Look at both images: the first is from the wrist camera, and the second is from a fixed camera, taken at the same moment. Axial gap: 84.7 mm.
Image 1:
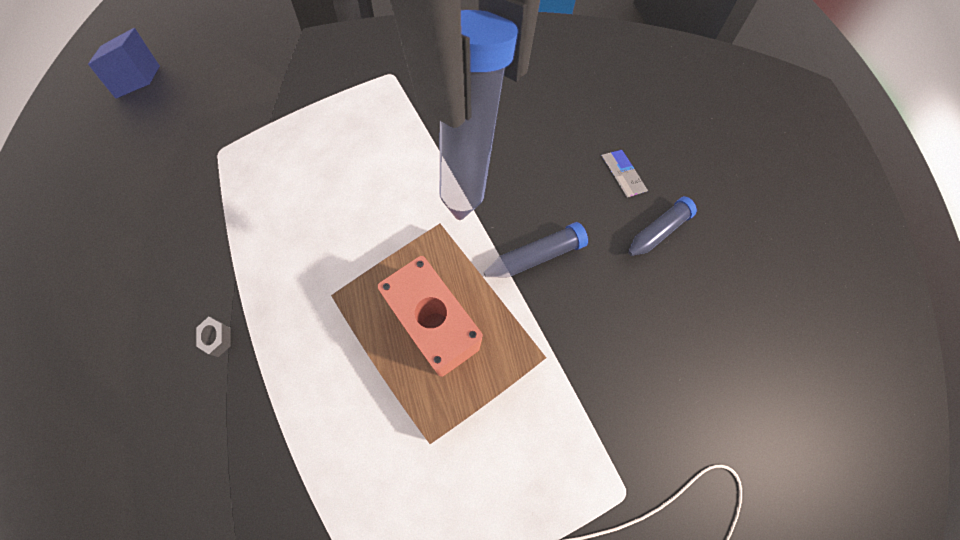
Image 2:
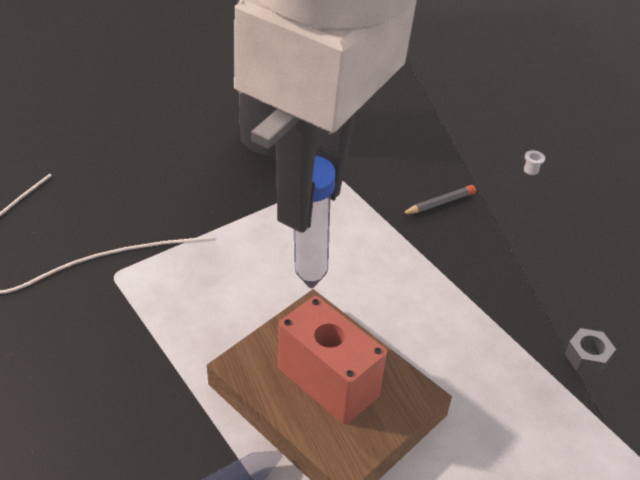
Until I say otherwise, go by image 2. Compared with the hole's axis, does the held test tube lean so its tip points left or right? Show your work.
Tip at (311, 285)
50 mm back along its center line: (311, 233)
If it were straight, that would be at (314, 225)
The difference has a component of 2.4 px left
At about 1.76 px/mm, that's 2.4 / 1.76 = 1.4 mm
Its top leans asin(1.4 / 50) = 2° that way, so its tip points right
So: Right
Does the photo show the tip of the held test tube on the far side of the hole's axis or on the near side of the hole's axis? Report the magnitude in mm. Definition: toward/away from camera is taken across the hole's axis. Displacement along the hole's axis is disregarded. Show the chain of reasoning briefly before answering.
Image 2: tip at (311, 285), hole at (329, 335)
Image 1: tip at (459, 216), hole at (430, 312)
Let g be the gap along the axis, d the offset away from image 2's camera, and s the offset to the right in image 2
s ≈ -14.2 mm
In image 2 it looks 29.6 mm out along the axis: 0.63 g + 0.78 d + 0.01 s = 29.6
In image 1 it looks 40.2 mm out along the axis: 0.26 g - 0.83 d + 0.5 s = 40.2
Solving: g = 84.9 mm, d = -30.4 mm
So: Near side, 30.4 mm
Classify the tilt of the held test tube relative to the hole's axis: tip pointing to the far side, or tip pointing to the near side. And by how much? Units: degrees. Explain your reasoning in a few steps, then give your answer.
Tip at (311, 285)
50 mm back along its center line: (311, 233)
If it were straight, that would be at (314, 225)
The difference has a component of 7.4 px to the near side
At about 1.22 px/mm, that's 7.4 / 1.22 = 6.1 mm
Its top leans asin(6.1 / 50) = 7° that way, so its tip points to the far side
So: Far side, 7 degrees
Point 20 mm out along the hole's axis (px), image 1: (428, 304)
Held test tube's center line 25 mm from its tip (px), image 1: (462, 183)
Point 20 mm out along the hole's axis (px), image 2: (331, 317)
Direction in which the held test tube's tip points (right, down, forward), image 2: [-0.01, 0.63, 0.78]
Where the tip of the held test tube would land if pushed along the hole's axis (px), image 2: (306, 368)
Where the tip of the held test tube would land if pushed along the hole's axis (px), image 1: (461, 275)
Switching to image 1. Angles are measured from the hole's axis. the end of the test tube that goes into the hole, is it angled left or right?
left
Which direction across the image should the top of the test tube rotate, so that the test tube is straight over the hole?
Left
